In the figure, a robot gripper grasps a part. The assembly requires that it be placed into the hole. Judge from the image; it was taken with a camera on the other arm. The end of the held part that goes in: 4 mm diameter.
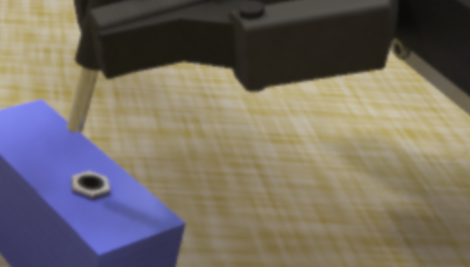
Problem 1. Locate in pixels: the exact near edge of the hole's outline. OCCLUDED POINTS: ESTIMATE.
(90, 187)
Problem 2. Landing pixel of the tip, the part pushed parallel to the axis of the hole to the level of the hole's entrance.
(68, 177)
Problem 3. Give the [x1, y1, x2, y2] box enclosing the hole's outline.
[81, 177, 100, 187]
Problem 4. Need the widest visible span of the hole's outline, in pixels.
18
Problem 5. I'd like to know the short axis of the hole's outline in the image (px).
10
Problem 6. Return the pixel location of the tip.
(74, 130)
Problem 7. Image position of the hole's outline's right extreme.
(99, 183)
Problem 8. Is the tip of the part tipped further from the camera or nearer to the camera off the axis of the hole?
Nearer
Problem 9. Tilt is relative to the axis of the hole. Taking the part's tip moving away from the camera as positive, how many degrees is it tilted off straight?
-3°
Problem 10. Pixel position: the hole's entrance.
(90, 182)
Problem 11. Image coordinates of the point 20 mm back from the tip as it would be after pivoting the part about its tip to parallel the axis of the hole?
(83, 54)
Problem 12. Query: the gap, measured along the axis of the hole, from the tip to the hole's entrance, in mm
13.6
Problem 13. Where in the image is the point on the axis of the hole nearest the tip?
(97, 135)
